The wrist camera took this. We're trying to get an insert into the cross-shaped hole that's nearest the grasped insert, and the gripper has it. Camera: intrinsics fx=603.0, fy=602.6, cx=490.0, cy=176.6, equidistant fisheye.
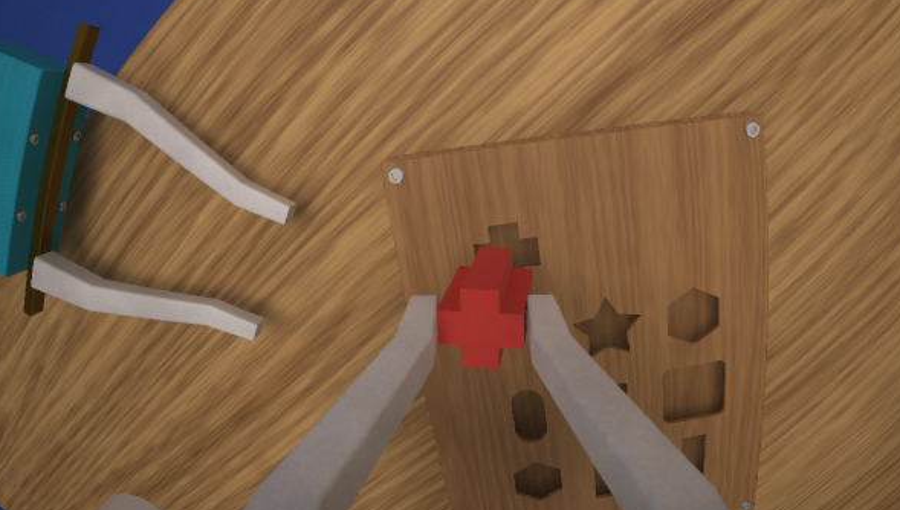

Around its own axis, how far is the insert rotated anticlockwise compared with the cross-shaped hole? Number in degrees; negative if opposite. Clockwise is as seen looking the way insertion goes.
-8
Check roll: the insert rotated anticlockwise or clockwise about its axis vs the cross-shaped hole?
Clockwise
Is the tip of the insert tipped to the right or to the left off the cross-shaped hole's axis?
Right
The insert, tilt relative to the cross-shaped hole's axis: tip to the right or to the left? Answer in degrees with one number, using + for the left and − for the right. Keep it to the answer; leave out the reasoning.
-5
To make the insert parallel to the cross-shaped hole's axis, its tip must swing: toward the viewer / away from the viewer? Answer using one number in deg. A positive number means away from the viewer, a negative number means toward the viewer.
1
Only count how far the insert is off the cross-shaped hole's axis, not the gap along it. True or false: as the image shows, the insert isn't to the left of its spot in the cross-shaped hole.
False
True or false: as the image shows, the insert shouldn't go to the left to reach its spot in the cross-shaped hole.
True
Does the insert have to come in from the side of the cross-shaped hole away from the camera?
No
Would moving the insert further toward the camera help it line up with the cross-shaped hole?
No
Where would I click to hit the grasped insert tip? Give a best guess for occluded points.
[496, 282]
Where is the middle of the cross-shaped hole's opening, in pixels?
[507, 255]
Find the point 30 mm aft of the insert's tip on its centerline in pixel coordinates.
[482, 322]
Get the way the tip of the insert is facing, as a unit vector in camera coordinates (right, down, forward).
[0.13, -0.20, 0.97]
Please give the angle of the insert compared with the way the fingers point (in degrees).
10°
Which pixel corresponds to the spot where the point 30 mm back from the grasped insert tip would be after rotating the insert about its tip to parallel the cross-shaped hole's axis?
[492, 320]
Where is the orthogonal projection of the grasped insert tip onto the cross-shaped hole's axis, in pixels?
[505, 290]
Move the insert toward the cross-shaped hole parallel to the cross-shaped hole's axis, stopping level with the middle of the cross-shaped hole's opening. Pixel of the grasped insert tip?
[498, 247]
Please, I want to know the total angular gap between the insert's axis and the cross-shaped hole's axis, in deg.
5°
